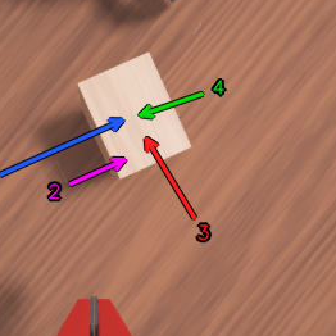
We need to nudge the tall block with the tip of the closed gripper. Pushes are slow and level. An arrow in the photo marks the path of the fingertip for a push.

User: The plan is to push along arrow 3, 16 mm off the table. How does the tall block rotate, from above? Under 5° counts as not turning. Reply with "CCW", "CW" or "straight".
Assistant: CCW

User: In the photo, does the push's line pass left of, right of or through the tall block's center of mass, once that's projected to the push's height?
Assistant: Right of it

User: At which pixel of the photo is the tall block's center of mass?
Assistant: (127, 124)
